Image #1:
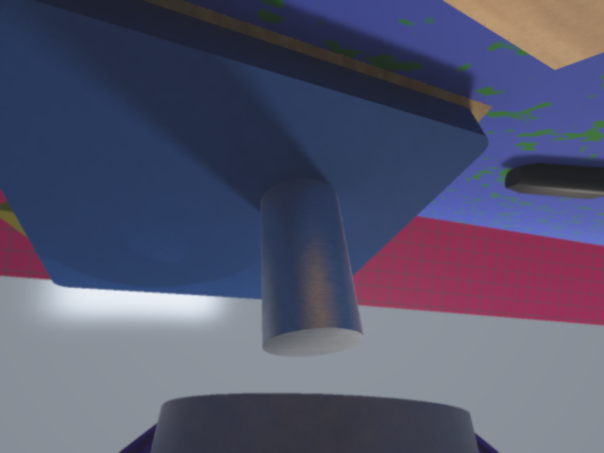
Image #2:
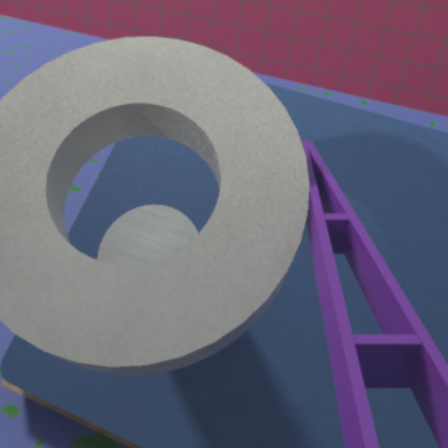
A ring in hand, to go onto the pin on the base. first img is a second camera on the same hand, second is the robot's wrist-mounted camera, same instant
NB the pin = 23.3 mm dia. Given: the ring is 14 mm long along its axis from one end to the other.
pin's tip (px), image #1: [313, 344]
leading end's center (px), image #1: [313, 413]
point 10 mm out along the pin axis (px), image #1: [317, 392]
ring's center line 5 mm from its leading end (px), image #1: [313, 440]
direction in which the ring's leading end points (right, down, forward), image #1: [0.03, -0.82, 0.56]
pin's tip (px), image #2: [149, 255]
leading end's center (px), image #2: [143, 205]
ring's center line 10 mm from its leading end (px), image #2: [136, 186]
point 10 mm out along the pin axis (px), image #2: [138, 241]
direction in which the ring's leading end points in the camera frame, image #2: [0.00, 0.48, 0.88]
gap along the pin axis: 13 mm
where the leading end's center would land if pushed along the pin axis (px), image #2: [156, 226]
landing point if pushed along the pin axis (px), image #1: [307, 351]
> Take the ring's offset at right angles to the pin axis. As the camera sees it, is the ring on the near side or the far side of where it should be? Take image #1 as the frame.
the far side
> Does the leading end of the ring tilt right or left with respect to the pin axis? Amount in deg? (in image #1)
6 deg right
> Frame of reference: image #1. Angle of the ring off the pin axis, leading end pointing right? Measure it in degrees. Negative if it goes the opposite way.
6
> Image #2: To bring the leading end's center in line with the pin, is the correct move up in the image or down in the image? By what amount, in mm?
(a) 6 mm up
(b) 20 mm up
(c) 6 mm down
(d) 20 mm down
c
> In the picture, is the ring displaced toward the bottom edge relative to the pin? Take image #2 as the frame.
No
